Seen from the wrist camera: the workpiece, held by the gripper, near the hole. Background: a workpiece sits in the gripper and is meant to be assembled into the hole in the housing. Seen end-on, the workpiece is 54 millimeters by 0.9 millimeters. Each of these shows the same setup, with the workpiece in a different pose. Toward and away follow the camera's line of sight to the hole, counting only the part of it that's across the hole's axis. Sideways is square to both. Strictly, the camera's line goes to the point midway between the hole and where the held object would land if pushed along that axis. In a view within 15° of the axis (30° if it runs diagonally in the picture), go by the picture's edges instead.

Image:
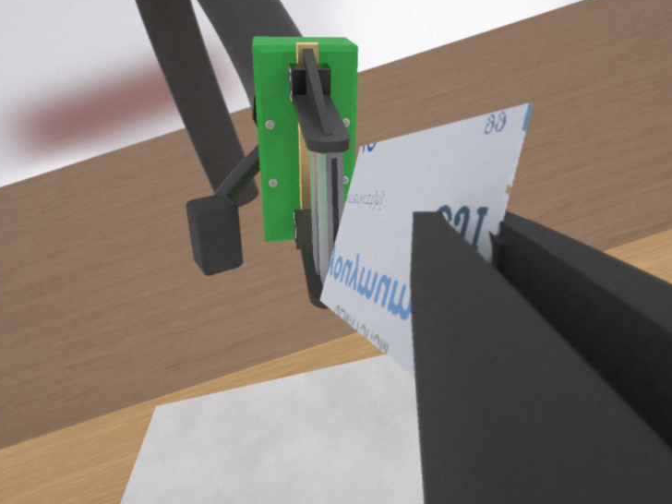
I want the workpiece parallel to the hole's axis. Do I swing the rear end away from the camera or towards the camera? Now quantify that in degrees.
away, 2.8°
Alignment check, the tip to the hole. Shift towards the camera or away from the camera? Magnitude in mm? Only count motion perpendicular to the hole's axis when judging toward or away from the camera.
away, 6.1 mm
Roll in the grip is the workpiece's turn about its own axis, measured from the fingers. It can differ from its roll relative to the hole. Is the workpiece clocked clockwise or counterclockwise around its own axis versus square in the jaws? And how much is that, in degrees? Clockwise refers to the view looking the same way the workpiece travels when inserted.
clockwise, 15.9°
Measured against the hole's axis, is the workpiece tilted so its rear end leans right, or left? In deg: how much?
right, 12.3°
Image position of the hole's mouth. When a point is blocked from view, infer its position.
(336, 232)
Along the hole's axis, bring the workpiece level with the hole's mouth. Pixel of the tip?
(335, 214)
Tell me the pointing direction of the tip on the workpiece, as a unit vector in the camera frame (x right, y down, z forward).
[-0.30, -0.07, 0.95]

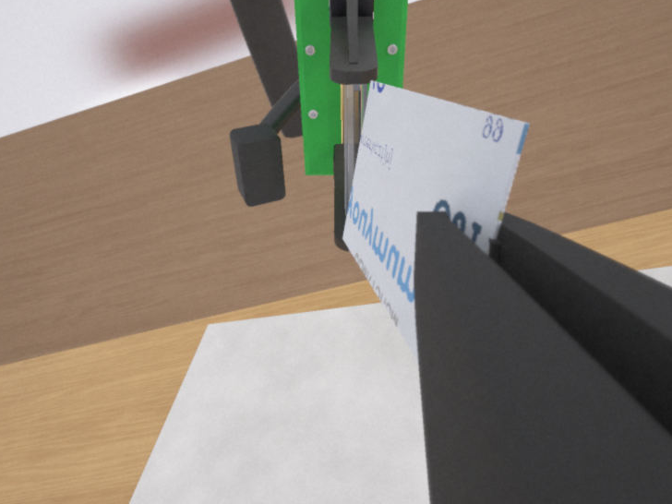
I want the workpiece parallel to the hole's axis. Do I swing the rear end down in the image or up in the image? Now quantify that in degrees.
down, 0.3°
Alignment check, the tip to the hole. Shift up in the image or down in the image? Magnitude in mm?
down, 4.4 mm
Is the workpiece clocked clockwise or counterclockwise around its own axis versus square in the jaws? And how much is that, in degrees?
clockwise, 10.4°
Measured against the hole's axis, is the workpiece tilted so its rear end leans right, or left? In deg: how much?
right, 13.5°
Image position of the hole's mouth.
(357, 173)
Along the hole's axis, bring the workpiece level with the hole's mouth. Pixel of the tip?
(356, 160)
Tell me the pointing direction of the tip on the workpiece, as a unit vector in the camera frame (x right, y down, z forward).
[-0.23, -0.35, 0.91]

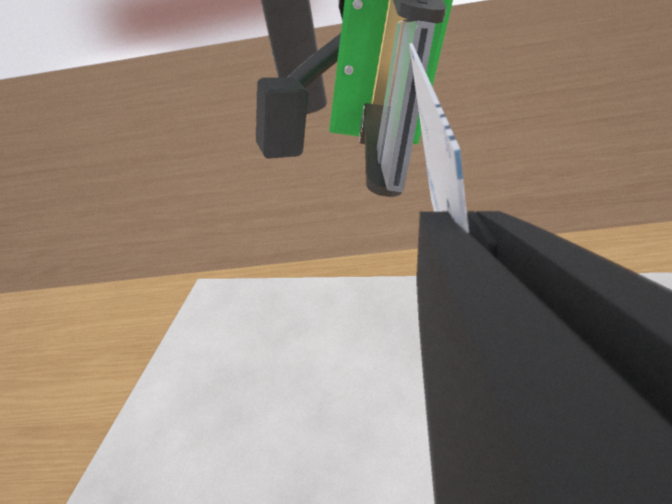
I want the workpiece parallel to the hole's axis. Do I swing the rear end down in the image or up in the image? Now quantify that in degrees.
up, 9.2°
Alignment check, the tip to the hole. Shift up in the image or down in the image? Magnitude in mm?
up, 3.1 mm
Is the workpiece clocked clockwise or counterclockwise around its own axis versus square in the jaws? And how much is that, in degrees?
counterclockwise, 11.6°
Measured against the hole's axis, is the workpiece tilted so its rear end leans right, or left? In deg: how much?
left, 2.0°
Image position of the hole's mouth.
(409, 111)
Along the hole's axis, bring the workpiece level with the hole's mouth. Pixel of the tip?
(416, 120)
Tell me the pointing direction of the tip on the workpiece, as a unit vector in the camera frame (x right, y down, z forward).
[0.04, -0.51, 0.86]

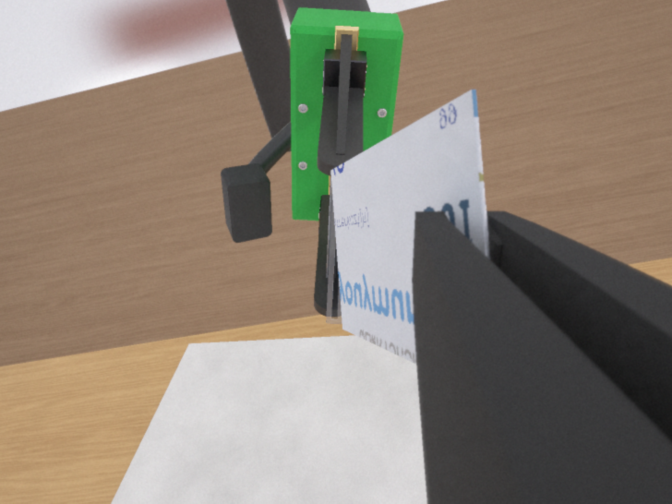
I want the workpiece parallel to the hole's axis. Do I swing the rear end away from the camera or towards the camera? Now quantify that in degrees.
away, 25.7°
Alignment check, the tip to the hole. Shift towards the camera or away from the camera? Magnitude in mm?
away, 7.2 mm
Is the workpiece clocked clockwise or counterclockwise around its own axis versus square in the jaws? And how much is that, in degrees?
counterclockwise, 4.1°
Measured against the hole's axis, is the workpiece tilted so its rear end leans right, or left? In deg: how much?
right, 17.4°
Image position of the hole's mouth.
(337, 254)
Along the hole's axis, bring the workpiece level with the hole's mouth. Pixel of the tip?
(338, 236)
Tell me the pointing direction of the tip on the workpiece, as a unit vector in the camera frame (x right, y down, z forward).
[-0.31, 0.05, 0.95]

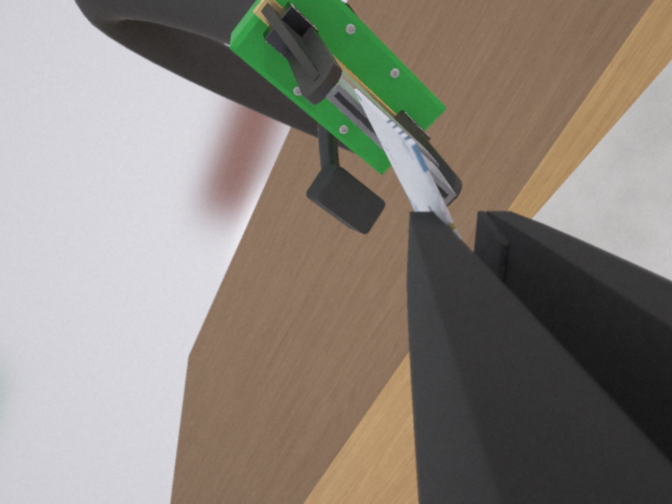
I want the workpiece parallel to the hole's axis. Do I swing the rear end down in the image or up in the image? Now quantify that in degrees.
down, 0.4°
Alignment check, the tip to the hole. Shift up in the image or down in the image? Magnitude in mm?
up, 2.4 mm
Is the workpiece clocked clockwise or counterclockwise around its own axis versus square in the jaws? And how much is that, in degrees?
counterclockwise, 27.3°
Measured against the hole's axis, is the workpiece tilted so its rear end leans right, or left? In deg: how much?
right, 5.0°
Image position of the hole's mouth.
(393, 147)
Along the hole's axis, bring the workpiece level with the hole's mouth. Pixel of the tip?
(389, 154)
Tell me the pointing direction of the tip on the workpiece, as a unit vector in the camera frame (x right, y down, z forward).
[-0.08, -0.36, 0.93]

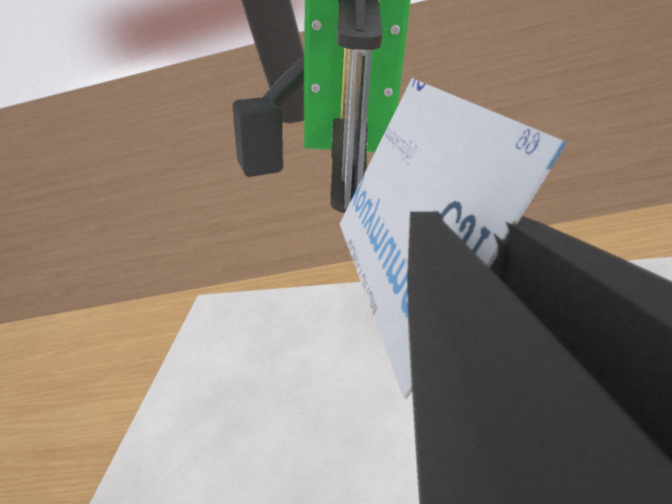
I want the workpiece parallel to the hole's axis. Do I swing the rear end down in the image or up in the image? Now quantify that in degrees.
up, 1.6°
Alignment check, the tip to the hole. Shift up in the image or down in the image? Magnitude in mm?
up, 2.9 mm
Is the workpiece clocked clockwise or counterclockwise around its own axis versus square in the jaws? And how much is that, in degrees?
clockwise, 26.1°
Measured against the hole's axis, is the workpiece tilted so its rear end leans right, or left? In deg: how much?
right, 8.9°
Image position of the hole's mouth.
(357, 134)
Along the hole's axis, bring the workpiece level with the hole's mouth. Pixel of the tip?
(372, 142)
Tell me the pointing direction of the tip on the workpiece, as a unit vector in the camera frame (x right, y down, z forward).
[-0.15, -0.39, 0.91]

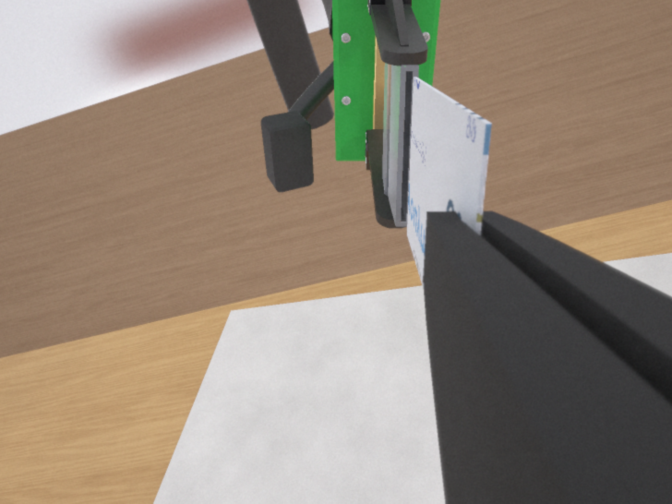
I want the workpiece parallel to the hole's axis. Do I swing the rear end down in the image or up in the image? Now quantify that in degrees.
0.0°
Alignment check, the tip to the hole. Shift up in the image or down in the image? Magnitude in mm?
0.0 mm
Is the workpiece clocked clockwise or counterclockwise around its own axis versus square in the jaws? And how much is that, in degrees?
0.0°
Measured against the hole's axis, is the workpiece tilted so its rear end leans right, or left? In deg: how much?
0.0°
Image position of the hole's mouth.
(406, 150)
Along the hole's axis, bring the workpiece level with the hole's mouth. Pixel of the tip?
(406, 150)
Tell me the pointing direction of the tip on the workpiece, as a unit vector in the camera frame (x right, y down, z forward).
[0.01, -0.37, 0.93]

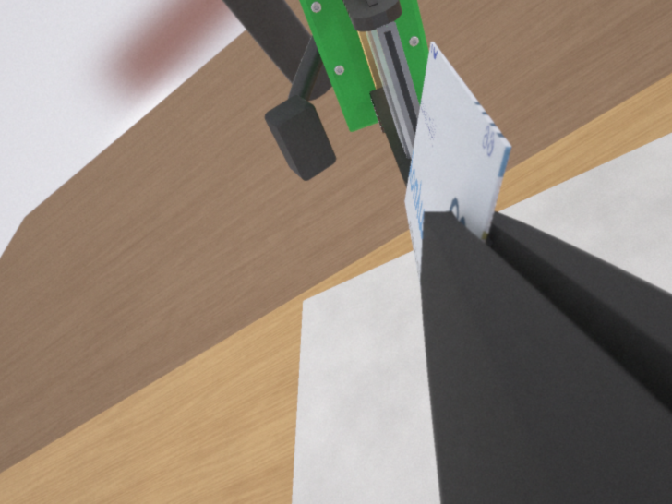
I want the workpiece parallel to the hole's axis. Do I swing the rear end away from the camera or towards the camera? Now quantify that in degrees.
towards, 0.9°
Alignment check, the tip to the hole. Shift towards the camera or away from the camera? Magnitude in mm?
towards, 3.0 mm
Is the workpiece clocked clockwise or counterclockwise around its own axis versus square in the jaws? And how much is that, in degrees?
clockwise, 5.2°
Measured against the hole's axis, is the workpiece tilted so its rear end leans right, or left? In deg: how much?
left, 4.5°
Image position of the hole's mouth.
(412, 114)
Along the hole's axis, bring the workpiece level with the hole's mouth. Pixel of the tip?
(414, 123)
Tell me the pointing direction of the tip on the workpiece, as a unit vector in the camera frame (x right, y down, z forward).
[0.03, -0.51, 0.86]
